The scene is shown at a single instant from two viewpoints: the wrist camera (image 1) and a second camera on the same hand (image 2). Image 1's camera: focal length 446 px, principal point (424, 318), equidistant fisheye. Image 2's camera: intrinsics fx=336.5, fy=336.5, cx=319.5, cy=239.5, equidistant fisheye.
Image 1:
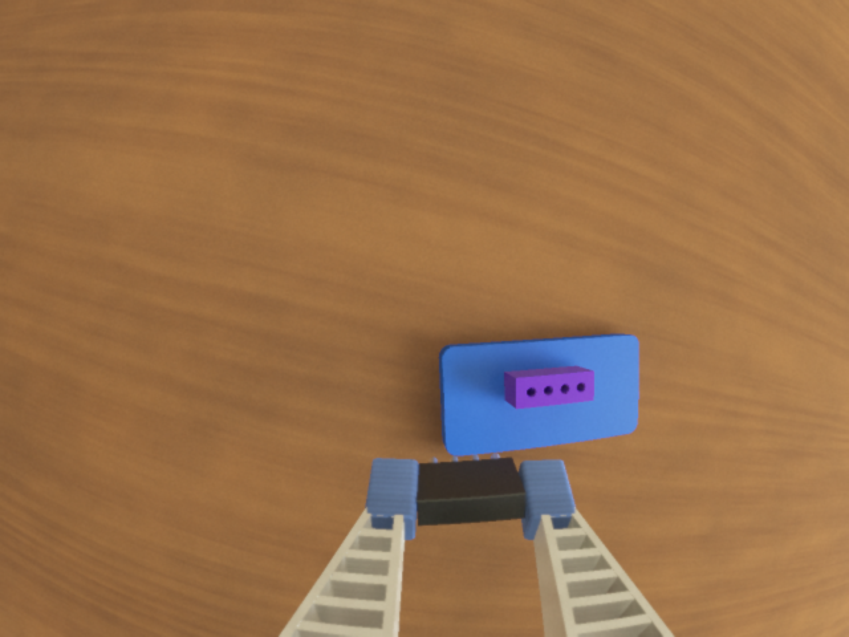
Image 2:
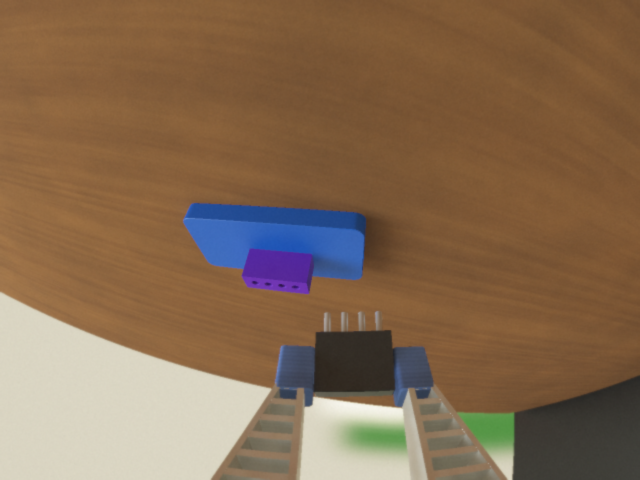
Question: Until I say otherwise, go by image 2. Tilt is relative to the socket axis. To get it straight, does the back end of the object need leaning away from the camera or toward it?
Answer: Away from the camera
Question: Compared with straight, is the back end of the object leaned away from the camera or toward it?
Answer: Toward the camera
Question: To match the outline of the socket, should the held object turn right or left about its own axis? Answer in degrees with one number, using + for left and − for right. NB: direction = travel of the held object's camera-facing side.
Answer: -1
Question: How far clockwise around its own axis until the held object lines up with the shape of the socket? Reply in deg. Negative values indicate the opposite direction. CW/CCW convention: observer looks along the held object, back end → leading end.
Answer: +1
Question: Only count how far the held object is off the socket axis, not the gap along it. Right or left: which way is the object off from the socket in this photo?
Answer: It's off to the right.
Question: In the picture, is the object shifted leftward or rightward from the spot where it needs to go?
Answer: It's shifted rightward.
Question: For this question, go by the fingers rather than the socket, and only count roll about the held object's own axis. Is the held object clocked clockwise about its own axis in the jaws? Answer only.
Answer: No
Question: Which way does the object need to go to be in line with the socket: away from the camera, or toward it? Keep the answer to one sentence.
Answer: It needs to go away from the camera.
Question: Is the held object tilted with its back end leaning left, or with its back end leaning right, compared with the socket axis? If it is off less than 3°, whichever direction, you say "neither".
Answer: Right
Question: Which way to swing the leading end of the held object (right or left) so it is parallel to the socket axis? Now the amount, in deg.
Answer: Right, 6°
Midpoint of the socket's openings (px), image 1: (556, 389)
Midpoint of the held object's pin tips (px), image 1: (464, 458)
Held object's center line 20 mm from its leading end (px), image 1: (470, 498)
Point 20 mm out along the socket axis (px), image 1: (587, 404)
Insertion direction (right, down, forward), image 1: [-0.09, -0.03, 1.00]
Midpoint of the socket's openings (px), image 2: (275, 285)
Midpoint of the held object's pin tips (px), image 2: (353, 313)
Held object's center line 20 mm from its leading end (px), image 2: (354, 377)
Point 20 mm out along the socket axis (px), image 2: (263, 337)
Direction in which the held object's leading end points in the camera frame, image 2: [0.03, -0.77, 0.64]
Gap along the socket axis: 12.8 mm
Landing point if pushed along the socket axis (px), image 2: (357, 276)
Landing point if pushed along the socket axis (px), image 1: (455, 443)
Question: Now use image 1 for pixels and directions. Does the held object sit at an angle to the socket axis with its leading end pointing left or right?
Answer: Right
